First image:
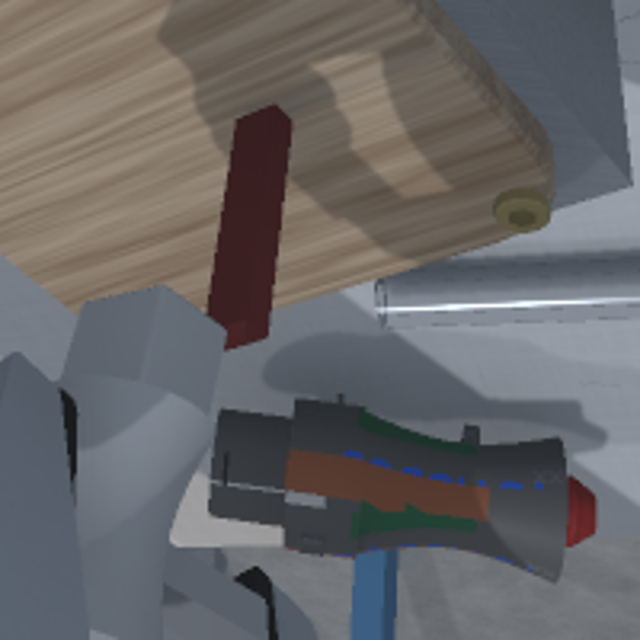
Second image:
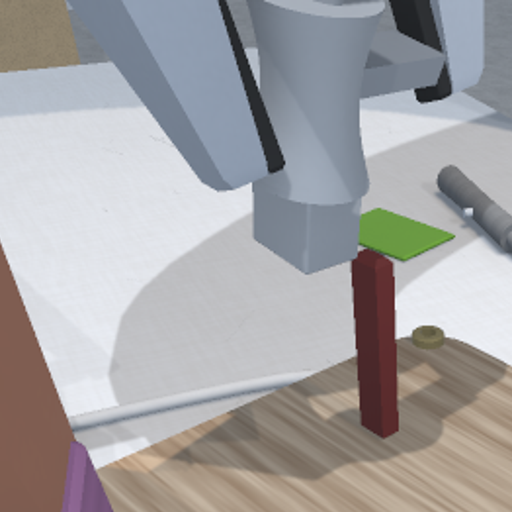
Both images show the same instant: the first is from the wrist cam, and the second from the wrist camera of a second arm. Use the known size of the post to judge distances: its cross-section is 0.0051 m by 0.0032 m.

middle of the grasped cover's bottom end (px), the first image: (154, 315)
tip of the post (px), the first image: (234, 342)
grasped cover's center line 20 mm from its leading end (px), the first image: (94, 552)
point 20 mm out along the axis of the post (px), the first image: (204, 559)
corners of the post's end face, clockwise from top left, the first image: (213, 342), (244, 333), (255, 342), (224, 351)
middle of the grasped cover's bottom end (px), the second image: (305, 249)
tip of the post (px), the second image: (371, 254)
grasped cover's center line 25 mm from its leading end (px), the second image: (313, 14)
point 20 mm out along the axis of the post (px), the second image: (363, 82)
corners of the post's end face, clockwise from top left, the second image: (358, 251), (367, 248), (385, 256), (375, 259)
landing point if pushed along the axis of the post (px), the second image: (308, 277)
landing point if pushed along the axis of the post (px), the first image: (161, 280)

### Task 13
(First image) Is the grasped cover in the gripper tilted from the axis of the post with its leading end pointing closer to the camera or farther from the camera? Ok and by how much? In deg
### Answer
closer, 8°

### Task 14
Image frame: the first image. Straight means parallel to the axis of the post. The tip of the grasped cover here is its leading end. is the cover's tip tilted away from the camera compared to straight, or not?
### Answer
no

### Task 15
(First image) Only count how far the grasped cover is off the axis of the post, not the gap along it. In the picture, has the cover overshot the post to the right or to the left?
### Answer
It has overshot to the left.

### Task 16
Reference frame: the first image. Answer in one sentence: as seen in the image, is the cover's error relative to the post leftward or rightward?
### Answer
Its error is leftward.

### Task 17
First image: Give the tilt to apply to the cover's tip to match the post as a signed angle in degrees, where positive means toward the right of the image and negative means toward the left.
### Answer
-4°

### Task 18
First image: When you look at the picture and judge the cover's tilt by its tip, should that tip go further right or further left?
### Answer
The tip should go further left.

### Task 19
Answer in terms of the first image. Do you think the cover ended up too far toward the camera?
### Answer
Yes

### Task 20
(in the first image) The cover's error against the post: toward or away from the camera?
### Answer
Toward

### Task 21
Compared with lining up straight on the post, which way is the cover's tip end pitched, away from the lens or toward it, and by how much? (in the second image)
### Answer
Away from the lens, 4°

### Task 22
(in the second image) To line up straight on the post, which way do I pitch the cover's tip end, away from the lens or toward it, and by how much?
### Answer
Toward the lens, 4°

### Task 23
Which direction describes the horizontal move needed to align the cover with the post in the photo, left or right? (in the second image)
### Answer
Right

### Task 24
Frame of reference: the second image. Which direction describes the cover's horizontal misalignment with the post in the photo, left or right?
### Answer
Left
